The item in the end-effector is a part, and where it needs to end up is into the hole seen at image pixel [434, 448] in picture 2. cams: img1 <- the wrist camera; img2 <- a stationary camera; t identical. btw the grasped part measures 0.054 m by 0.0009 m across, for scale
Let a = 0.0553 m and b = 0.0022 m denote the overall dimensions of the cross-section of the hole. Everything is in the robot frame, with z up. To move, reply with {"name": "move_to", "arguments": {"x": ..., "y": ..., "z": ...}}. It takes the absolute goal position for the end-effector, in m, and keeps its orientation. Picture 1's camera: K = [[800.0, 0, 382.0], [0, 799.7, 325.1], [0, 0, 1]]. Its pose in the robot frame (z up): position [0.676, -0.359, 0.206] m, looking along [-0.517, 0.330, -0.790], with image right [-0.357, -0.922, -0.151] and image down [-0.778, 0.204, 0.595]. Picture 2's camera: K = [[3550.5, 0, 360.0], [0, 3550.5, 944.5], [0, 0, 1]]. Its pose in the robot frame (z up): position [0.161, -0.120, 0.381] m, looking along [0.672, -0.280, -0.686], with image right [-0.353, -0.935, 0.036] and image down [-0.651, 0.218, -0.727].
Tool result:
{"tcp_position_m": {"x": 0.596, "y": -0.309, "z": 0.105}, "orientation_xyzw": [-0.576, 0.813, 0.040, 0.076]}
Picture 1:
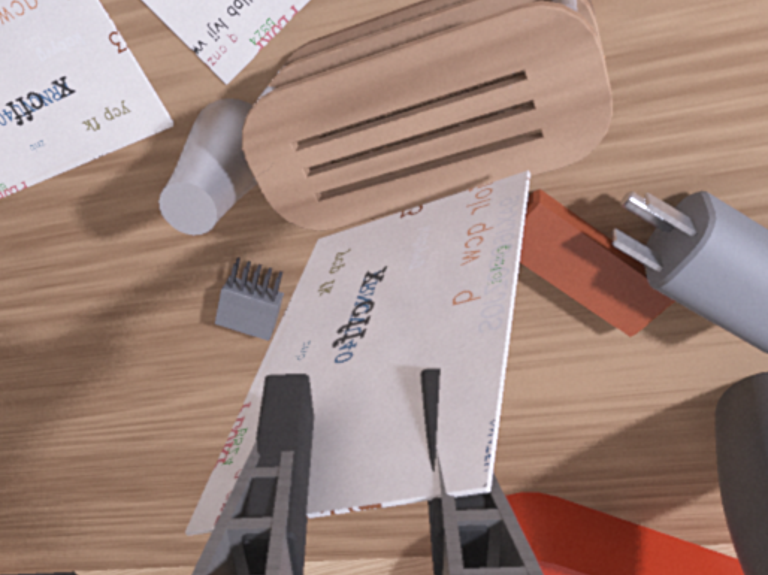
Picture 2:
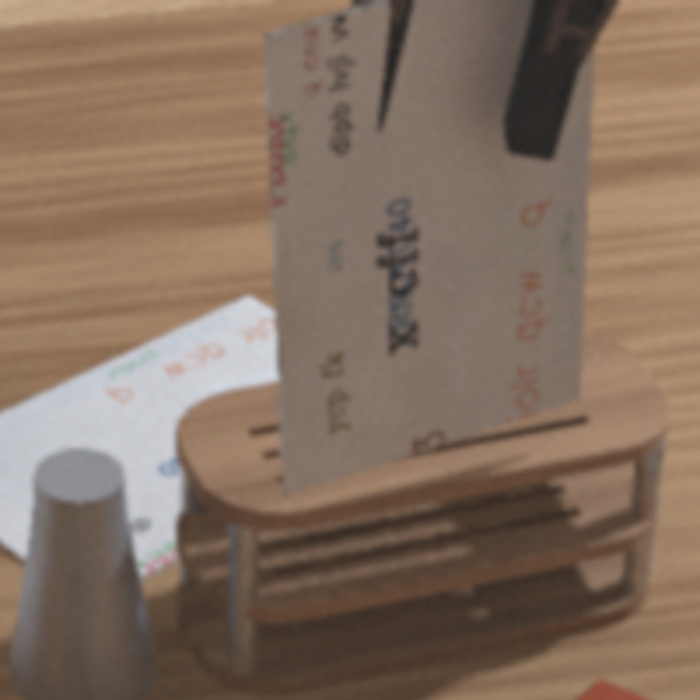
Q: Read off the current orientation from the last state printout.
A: [-0.576, 0.813, 0.040, 0.076]
